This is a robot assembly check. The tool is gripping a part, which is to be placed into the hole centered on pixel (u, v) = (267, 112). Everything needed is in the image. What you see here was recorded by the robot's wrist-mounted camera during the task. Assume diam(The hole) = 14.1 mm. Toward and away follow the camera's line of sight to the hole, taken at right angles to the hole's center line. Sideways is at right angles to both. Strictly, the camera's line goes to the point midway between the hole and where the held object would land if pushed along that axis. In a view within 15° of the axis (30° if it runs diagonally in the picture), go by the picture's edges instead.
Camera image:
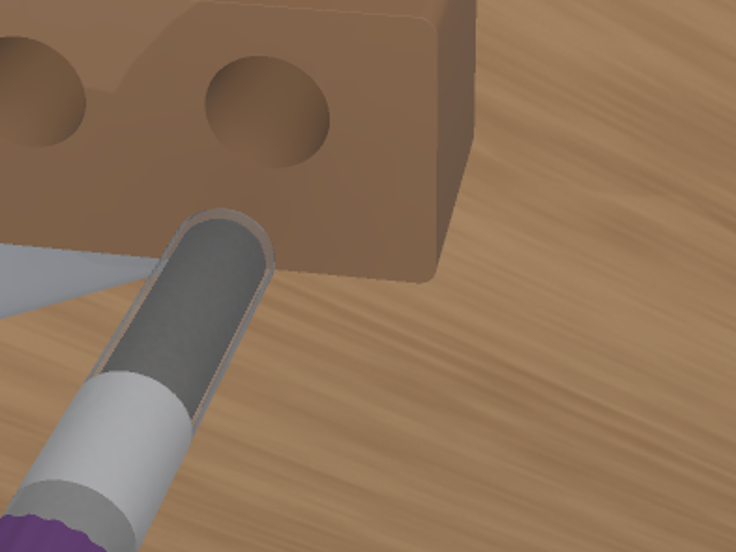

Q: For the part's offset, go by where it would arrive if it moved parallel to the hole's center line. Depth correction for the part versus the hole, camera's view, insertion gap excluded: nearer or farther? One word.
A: nearer

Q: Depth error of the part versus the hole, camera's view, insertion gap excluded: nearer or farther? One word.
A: farther

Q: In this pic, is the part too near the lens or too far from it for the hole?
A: Too far
